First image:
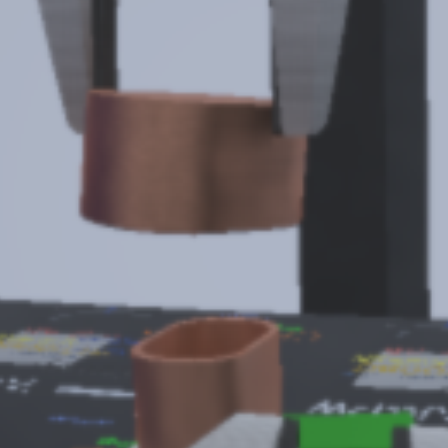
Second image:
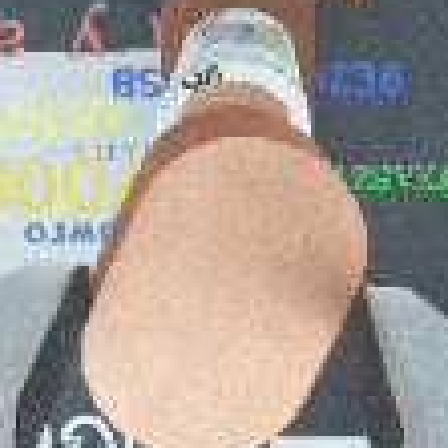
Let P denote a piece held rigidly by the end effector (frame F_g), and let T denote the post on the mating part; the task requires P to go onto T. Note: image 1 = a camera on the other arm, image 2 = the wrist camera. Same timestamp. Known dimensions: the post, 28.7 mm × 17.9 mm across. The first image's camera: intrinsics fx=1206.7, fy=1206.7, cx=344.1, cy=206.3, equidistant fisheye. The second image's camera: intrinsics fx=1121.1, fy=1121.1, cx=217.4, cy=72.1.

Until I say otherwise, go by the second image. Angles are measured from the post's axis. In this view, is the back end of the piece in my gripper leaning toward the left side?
No
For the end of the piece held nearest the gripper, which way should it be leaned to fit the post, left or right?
left
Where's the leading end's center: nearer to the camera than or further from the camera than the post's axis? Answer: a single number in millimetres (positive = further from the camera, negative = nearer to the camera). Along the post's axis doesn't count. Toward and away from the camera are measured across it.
0
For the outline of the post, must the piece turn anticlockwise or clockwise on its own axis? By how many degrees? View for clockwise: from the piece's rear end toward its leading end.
anticlockwise, 26°
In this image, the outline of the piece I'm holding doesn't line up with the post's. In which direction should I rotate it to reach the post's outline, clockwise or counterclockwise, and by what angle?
Counterclockwise, 26°.
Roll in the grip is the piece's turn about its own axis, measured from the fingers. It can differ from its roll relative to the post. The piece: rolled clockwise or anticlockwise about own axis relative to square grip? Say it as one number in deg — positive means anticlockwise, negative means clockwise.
-21
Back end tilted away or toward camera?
toward
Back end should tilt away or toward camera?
away
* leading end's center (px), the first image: (192, 219)
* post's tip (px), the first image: (206, 338)
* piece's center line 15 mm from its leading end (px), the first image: (198, 119)
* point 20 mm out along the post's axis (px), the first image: (202, 206)
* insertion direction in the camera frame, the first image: [0.02, 0.99, 0.13]
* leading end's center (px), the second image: (213, 248)
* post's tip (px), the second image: (232, 207)
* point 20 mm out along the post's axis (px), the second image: (229, 258)
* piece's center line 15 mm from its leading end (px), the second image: (222, 291)
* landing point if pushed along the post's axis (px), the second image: (218, 203)
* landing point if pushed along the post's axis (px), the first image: (196, 336)
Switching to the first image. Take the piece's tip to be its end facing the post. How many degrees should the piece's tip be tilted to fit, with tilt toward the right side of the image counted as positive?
6°
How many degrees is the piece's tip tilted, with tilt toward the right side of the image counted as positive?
-6°
